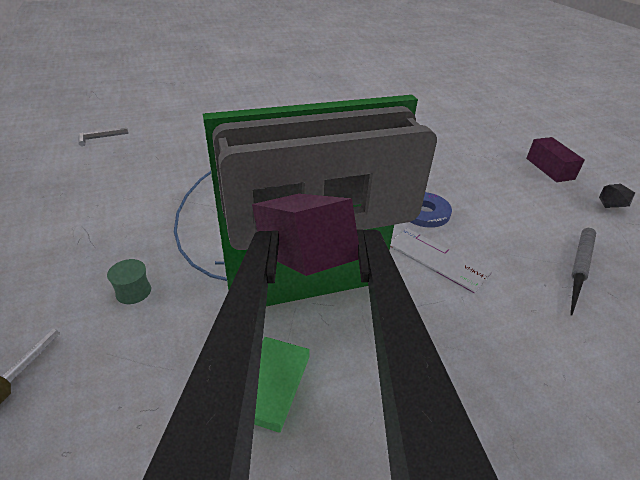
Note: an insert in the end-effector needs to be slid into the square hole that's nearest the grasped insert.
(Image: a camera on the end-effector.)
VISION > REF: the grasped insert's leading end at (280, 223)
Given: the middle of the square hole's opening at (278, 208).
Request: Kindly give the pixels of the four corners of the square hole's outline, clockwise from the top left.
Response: (253, 191), (302, 184), (301, 223), (256, 230)
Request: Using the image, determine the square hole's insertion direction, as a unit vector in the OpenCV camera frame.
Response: [-0.29, -0.63, 0.72]
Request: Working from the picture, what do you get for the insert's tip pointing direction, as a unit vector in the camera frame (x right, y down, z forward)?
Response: [-0.44, -0.13, 0.89]
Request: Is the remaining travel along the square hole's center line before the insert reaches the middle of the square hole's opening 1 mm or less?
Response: no
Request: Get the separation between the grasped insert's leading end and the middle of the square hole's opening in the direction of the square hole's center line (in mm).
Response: 12.1 mm
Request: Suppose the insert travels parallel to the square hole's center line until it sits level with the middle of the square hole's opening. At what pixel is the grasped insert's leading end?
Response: (274, 206)
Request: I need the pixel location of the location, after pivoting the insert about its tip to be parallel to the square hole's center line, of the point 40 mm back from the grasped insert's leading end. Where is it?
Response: (307, 295)
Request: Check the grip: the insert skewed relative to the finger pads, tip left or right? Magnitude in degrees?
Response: left, 26°
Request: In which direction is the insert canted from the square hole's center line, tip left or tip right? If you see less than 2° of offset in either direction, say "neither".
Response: left
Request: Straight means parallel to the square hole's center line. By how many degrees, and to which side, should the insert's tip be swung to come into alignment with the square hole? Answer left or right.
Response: 18 degrees, right
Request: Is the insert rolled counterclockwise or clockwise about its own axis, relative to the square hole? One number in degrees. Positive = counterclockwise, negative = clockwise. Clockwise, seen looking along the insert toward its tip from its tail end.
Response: 1
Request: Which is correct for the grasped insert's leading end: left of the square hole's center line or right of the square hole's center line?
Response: left
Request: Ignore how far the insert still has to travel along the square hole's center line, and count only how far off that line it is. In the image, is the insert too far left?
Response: Yes
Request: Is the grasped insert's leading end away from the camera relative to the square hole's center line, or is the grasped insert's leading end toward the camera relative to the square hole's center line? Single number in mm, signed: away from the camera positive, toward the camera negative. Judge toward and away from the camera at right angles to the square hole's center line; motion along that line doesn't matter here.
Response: -2.0
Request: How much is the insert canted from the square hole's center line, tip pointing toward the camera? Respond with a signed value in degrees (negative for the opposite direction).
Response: -27
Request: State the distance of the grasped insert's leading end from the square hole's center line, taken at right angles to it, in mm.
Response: 2.5 mm
